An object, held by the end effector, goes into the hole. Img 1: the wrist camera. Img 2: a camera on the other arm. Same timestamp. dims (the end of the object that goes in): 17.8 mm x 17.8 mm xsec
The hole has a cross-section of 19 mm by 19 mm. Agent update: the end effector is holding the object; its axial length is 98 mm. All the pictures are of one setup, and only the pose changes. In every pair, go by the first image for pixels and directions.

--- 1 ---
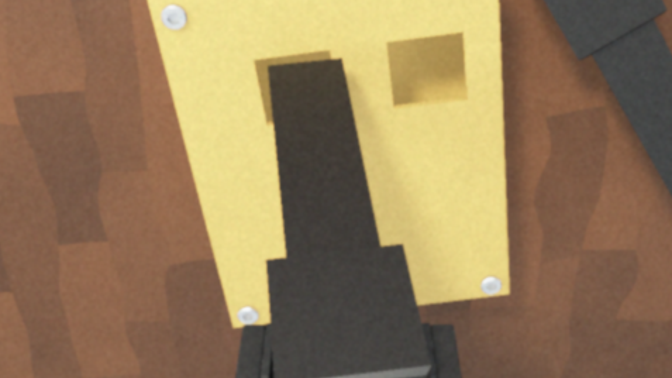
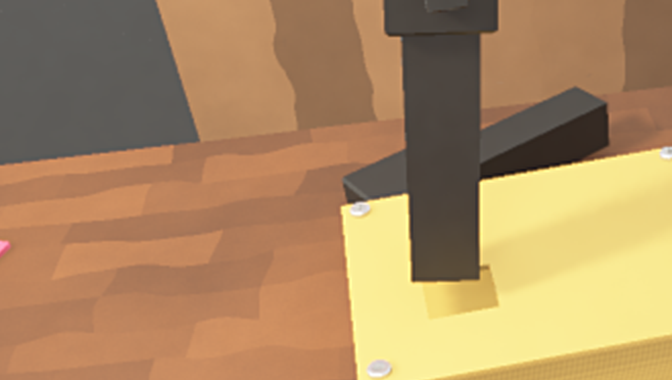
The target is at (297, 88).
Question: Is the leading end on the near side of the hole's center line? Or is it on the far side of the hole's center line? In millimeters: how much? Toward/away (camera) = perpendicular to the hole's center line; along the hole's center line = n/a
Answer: 3.3 mm to the near side
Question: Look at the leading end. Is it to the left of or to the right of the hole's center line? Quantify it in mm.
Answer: 2.4 mm right
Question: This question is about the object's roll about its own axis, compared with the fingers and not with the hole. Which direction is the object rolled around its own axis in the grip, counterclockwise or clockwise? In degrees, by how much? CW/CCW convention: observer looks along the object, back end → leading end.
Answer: 3 degrees counterclockwise
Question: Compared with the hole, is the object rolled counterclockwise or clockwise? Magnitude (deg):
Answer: 4 degrees clockwise
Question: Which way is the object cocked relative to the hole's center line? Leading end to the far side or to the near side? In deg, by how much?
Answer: 6 degrees to the near side
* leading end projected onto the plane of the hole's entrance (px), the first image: (307, 77)

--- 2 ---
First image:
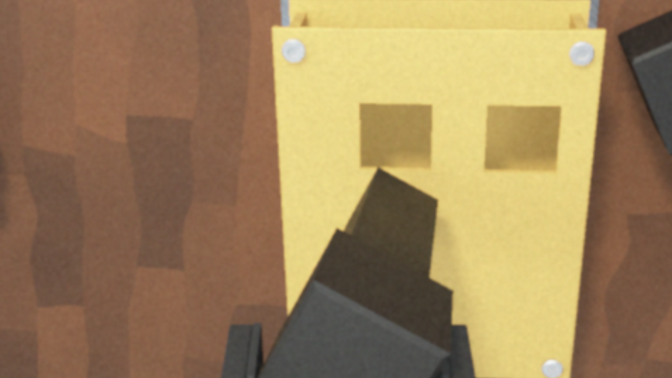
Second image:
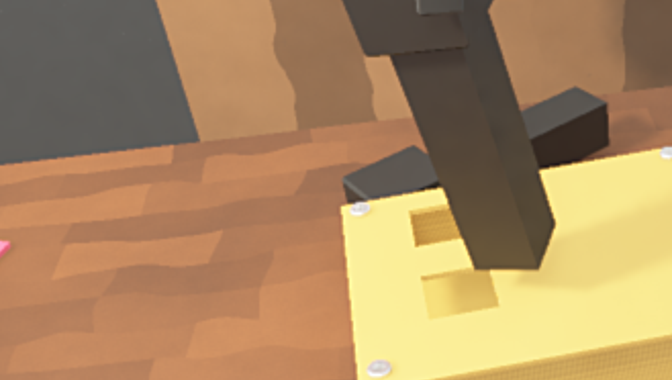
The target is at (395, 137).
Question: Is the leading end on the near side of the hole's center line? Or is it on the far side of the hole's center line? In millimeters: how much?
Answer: 16.3 mm to the far side
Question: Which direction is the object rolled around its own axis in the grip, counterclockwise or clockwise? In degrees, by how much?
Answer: 28 degrees clockwise
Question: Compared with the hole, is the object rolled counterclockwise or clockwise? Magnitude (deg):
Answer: 28 degrees clockwise
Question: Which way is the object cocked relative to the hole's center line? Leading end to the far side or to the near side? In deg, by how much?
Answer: 10 degrees to the far side
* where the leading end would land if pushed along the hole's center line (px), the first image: (394, 193)

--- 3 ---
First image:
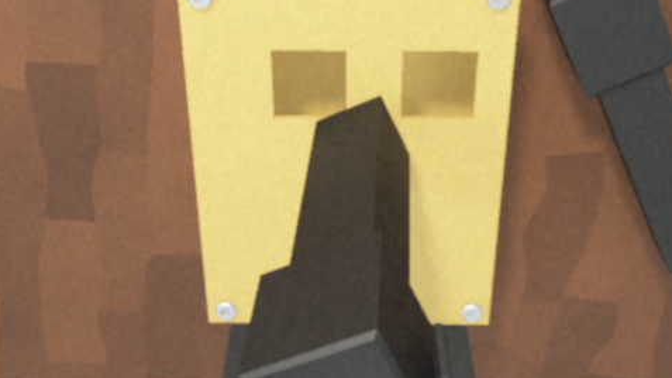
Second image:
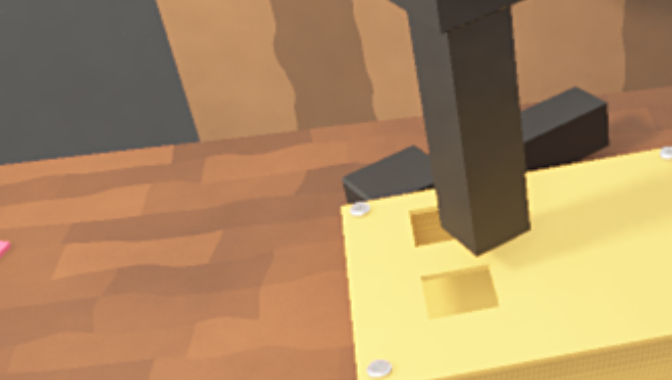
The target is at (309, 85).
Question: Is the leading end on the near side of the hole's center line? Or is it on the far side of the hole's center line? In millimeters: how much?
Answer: 9.4 mm to the far side
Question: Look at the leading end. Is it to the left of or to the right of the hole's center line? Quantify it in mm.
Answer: 14.4 mm right
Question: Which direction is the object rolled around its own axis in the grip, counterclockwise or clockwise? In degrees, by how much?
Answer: 25 degrees counterclockwise
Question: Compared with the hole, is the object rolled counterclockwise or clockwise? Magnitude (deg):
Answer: 25 degrees counterclockwise
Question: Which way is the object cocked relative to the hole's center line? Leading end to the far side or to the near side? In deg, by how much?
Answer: 0 degrees
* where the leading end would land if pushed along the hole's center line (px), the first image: (363, 121)

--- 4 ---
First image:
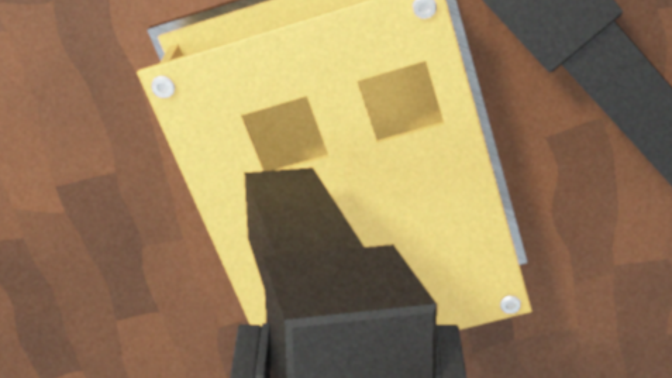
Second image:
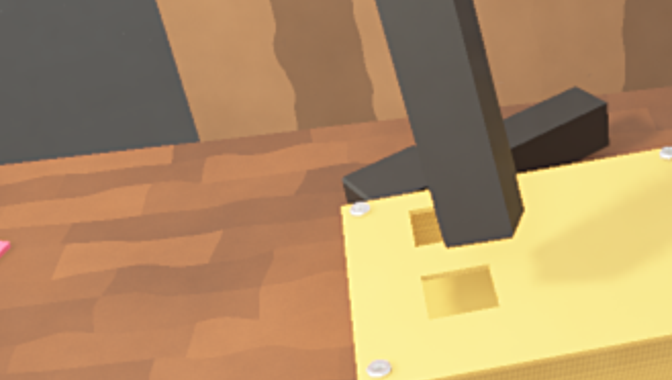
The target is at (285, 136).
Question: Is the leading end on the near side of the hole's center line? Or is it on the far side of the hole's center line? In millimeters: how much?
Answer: 9.4 mm to the far side
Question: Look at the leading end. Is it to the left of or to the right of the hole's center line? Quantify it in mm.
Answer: 1.5 mm right
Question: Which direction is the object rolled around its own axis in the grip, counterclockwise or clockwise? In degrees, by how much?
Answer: 1 degree counterclockwise
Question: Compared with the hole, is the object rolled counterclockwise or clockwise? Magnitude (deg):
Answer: 18 degrees clockwise
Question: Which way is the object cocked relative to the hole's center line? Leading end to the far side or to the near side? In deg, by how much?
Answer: 13 degrees to the far side
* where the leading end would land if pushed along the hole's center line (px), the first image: (285, 167)

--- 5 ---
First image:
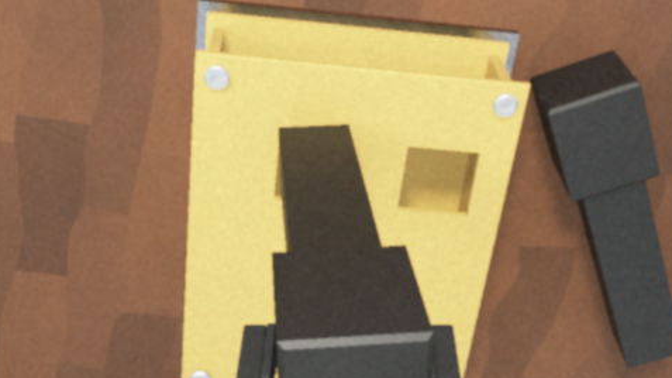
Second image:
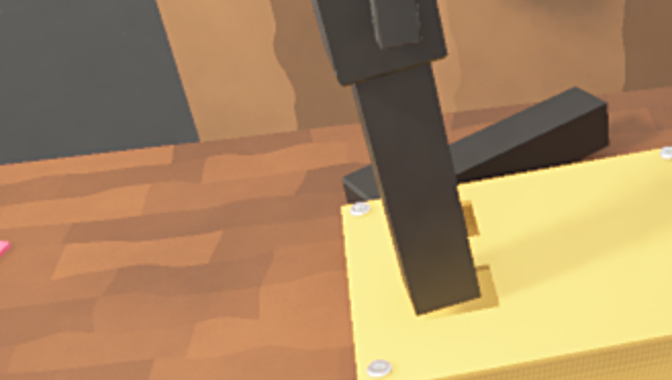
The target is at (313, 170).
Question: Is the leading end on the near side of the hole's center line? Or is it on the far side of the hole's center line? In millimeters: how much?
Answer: 4.7 mm to the near side
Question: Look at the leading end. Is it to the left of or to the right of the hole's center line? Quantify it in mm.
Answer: 0.3 mm right
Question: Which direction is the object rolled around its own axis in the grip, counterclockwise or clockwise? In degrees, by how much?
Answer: 0 degrees
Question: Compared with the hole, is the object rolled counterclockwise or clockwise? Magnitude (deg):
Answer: 7 degrees counterclockwise
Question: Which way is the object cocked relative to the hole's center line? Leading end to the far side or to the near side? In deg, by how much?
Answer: 3 degrees to the far side
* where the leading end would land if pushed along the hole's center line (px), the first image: (314, 154)
